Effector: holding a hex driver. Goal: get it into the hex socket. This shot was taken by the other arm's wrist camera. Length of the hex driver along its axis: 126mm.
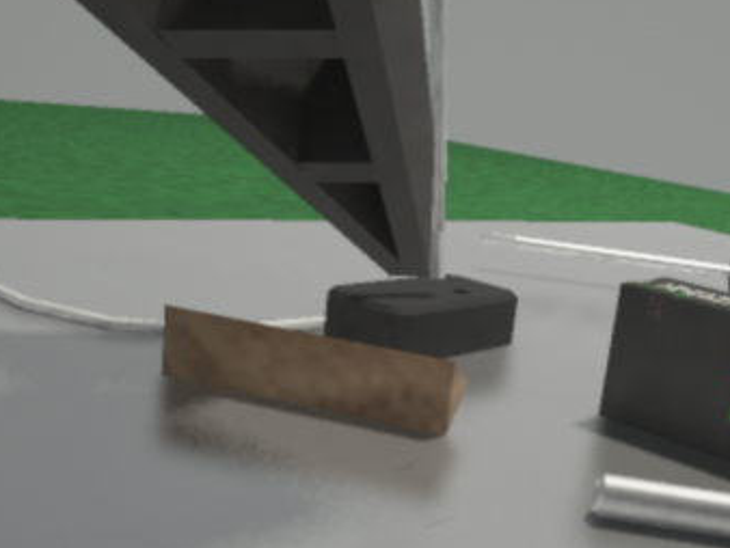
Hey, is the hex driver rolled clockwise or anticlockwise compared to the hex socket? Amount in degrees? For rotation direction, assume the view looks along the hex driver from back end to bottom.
Can't tell exactly from this view: probably between 21 deg clockwise and 38 deg anticlockwise. A closer look or another angle would help.
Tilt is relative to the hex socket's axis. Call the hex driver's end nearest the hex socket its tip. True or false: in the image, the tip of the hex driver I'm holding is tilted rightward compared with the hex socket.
True
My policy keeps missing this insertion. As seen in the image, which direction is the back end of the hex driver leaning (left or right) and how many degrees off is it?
Left, 7 degrees
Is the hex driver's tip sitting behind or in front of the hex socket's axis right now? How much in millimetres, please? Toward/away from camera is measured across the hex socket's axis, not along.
Hard to tell from this view: probably between 9.0 mm in front and 1.0 mm behind. I'd look again from closer, or from another side.
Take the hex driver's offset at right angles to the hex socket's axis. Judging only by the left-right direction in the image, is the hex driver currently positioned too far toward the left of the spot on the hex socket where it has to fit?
Yes
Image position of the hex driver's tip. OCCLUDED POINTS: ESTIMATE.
(436, 278)
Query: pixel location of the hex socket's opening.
(460, 291)
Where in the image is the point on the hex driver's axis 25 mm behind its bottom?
(436, 154)
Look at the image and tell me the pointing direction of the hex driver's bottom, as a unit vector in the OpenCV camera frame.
[-0.03, 0.96, 0.28]
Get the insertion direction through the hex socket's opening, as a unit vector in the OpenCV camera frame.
[-0.14, 0.95, 0.27]
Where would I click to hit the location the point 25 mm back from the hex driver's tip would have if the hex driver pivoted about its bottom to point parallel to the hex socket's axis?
(451, 155)
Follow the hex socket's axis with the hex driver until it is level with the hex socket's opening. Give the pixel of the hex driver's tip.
(434, 295)
